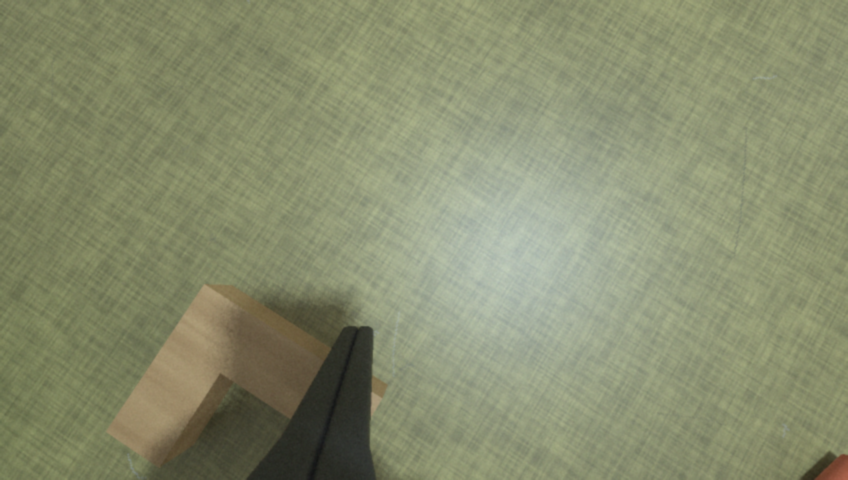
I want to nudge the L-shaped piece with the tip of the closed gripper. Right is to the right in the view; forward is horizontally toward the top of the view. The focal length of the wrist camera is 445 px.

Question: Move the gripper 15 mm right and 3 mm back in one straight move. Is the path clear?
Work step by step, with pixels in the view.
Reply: Path of the gripper's tip: (358, 331) to (399, 339)
Height above the table: 14 mm to 14 mm
Nothing is in the way.
Answer: Yes

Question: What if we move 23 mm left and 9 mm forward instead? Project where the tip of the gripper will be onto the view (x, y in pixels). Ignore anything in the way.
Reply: (298, 308)

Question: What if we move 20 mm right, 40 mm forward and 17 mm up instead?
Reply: (412, 217)
